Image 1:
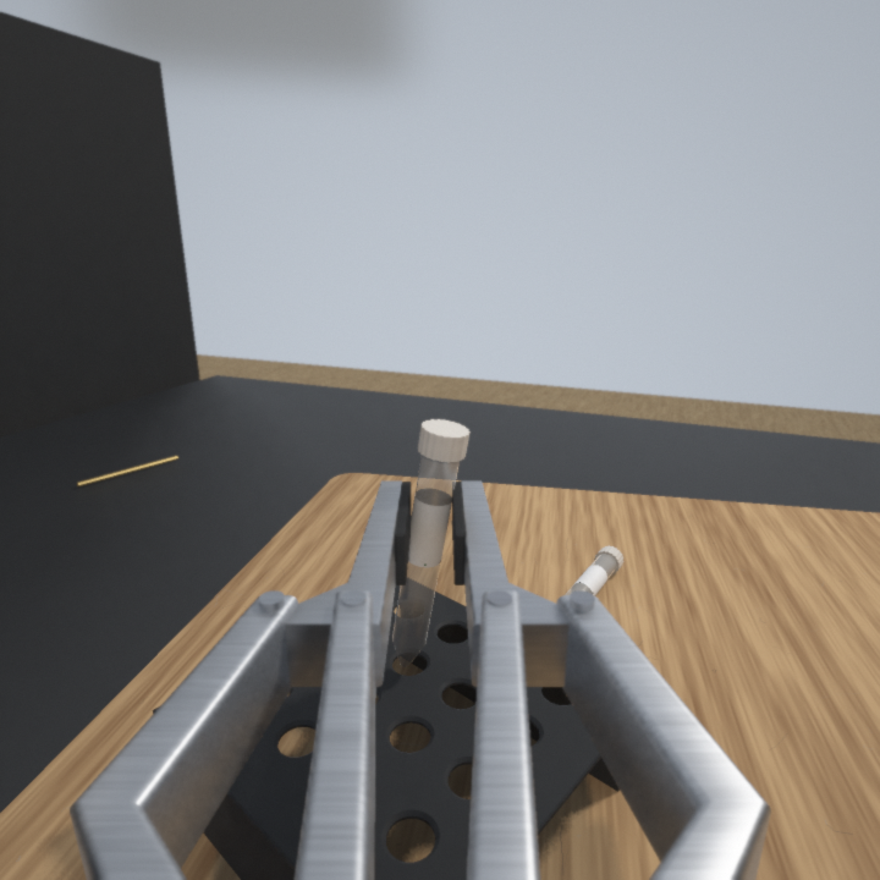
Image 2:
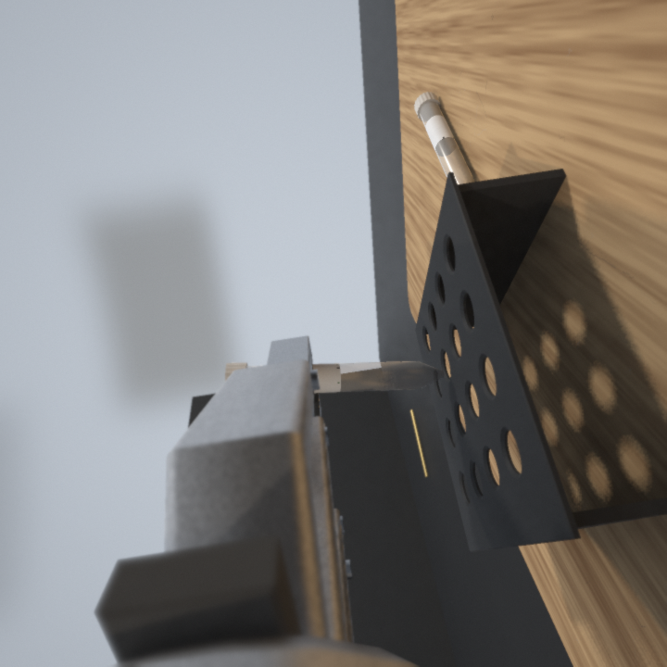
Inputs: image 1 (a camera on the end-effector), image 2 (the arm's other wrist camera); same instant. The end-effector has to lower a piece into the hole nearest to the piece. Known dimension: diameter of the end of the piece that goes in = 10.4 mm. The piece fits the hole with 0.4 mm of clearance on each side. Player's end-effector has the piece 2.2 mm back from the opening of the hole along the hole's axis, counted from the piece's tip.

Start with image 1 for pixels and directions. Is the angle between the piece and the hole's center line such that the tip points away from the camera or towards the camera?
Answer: away
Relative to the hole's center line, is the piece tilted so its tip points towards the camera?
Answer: no
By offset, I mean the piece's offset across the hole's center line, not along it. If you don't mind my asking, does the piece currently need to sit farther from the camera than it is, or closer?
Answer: farther
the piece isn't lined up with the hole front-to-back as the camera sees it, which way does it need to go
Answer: back, away from the camera
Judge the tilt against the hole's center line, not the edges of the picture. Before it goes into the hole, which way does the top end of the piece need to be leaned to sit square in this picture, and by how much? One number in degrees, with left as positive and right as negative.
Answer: 9°
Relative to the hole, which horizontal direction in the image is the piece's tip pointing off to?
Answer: Left
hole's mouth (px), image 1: (409, 661)
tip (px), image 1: (404, 664)
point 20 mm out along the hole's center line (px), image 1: (408, 607)
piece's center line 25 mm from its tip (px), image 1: (416, 597)
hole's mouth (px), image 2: (445, 365)
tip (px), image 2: (442, 374)
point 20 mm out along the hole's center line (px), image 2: (393, 373)
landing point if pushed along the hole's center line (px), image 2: (448, 373)
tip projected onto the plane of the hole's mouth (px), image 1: (404, 670)
